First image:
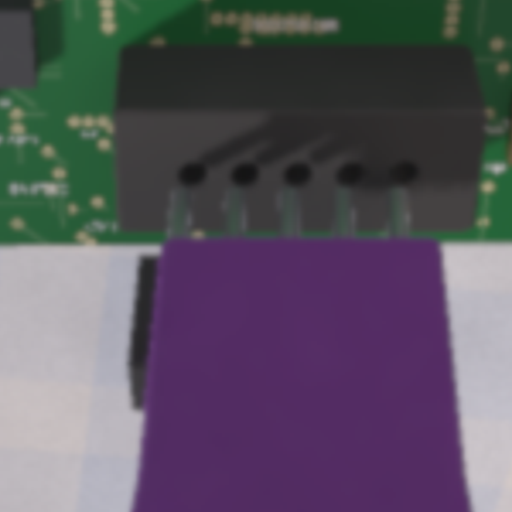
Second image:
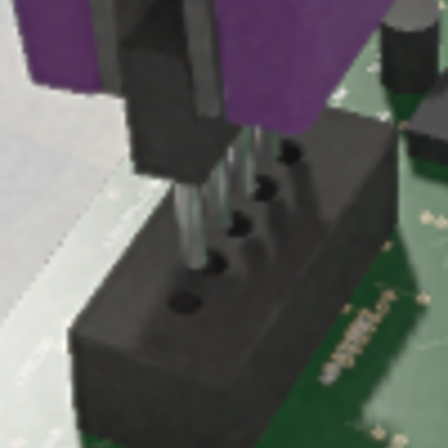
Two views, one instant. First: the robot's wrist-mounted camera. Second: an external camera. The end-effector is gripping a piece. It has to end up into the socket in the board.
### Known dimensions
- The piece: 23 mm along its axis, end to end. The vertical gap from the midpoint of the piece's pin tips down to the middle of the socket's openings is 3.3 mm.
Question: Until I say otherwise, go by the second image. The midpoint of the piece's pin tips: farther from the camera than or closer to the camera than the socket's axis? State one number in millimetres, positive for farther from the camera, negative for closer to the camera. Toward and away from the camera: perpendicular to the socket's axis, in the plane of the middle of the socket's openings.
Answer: 0.9
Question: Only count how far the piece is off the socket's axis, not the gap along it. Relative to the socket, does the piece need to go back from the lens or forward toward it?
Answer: Forward toward the lens, 0.9 mm.
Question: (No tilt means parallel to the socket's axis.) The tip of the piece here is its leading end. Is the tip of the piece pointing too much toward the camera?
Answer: Yes
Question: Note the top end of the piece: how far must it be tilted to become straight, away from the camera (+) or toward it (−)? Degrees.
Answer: -4°
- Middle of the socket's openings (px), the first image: (299, 174)
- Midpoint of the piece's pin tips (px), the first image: (289, 194)
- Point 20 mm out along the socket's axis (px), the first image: (309, 320)
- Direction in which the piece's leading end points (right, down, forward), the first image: [0.00, -0.65, 0.76]
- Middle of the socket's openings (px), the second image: (237, 224)
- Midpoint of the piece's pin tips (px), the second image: (244, 188)
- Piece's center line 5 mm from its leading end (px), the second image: (239, 141)
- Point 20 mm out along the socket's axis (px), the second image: (230, 44)
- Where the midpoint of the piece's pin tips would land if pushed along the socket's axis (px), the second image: (245, 217)
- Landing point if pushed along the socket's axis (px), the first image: (287, 172)
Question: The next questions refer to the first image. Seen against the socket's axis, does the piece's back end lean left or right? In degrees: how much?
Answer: Left, 3 degrees
